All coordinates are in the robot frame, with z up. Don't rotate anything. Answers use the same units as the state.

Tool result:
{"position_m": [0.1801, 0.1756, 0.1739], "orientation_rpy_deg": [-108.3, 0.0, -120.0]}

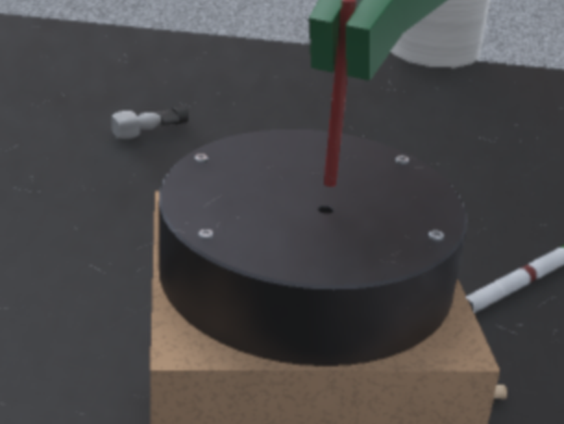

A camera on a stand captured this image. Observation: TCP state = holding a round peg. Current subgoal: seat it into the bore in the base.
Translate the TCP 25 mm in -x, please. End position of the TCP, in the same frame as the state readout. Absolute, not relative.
[0.1551, 0.1756, 0.1739]
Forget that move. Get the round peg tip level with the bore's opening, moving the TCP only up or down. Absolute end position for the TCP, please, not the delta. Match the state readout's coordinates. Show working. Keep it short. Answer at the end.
Now at [0.1801, 0.1756, 0.1739]
Move by [0.0000, 0.0000, -0.0089]
x: 0.1801 + 0.0000 = 0.1801
y: 0.1756 + 0.0000 = 0.1756
z: 0.1739 - 0.0089 = 0.1650
=> [0.1801, 0.1756, 0.1650]
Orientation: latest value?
[-108.3, 0.0, -120.0]
